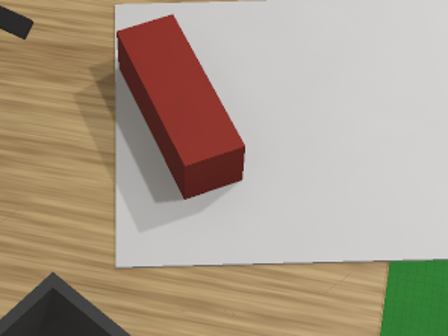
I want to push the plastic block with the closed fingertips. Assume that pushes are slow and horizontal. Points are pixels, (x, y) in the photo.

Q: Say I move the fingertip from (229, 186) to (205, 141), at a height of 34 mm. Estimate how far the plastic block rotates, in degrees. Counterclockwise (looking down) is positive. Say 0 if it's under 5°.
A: 0
